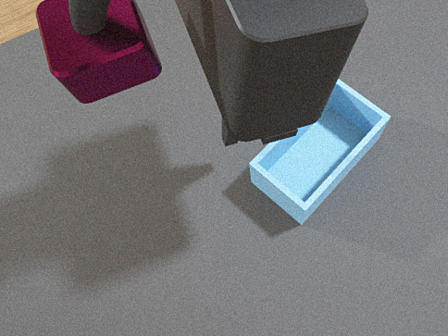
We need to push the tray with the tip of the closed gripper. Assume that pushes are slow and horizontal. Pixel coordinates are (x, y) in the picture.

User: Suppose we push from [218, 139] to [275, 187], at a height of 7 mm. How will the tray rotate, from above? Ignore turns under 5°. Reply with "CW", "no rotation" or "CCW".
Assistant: CCW
